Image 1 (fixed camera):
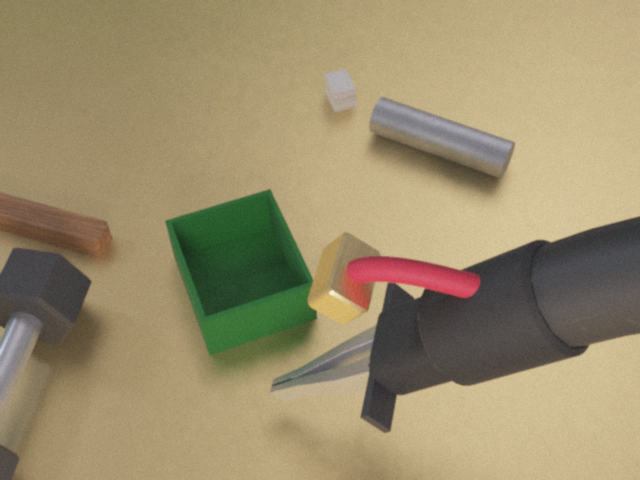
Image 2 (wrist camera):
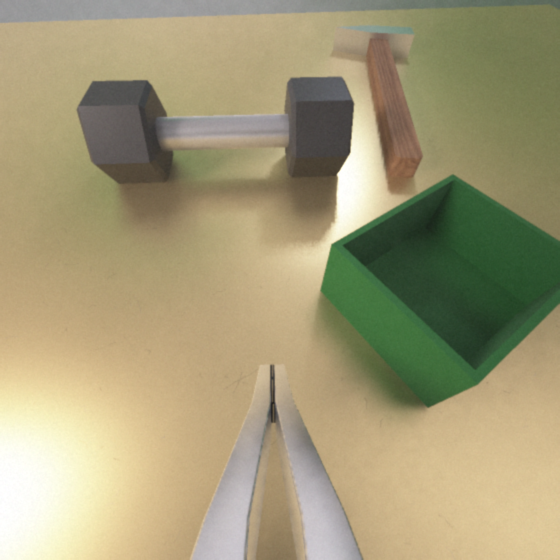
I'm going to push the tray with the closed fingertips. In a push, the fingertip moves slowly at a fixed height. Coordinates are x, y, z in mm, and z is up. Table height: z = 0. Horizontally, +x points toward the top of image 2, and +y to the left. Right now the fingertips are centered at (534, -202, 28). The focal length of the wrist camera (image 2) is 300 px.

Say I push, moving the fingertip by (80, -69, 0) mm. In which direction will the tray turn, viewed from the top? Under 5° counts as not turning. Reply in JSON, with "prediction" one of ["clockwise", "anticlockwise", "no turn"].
{"prediction": "clockwise"}

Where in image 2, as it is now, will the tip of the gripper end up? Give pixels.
(388, 244)

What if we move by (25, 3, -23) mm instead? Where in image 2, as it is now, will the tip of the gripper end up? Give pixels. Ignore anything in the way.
(268, 345)

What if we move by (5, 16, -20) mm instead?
(241, 381)
